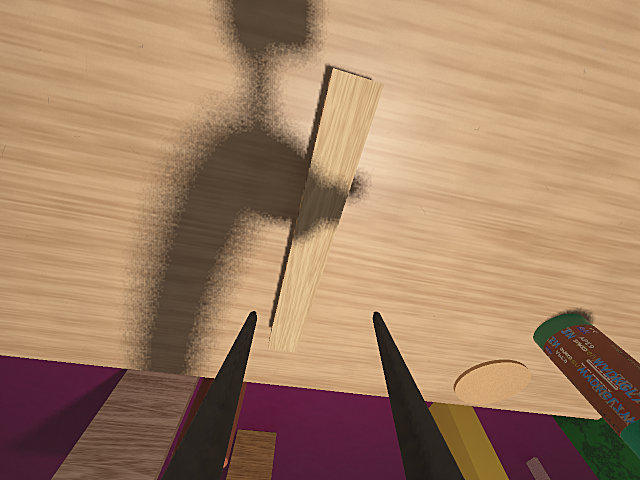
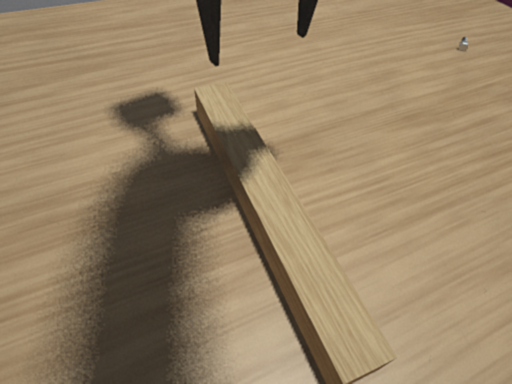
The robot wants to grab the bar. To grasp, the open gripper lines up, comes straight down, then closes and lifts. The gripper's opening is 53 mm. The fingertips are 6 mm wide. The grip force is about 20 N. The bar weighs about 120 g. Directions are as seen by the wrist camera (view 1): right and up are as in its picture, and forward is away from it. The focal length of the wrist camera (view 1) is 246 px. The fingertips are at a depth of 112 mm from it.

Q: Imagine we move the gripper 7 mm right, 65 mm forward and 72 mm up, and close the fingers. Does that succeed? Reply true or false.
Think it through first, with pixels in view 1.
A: Open fingertips: [290, 187] and [363, 188]
Their height above the table: 17 mm
Way in: clear.
The fingers overlap it by 9 mm from their tips.
Width at the pads: 31 mm
Once gripped, the pads press on it about 15° from head-on.
Weight: about 120 g
Center of mass: [309, 245], 53 mm horizontally from the middle of where it's gripped
The pads can hold that.
Answer: true

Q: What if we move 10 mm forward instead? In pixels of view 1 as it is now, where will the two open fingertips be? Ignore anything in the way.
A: [262, 308] and [368, 309]

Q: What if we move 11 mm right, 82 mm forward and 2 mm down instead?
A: [296, 285] and [364, 286]

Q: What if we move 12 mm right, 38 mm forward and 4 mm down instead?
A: [292, 303] and [378, 303]

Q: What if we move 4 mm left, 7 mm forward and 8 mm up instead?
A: [251, 293] and [360, 294]
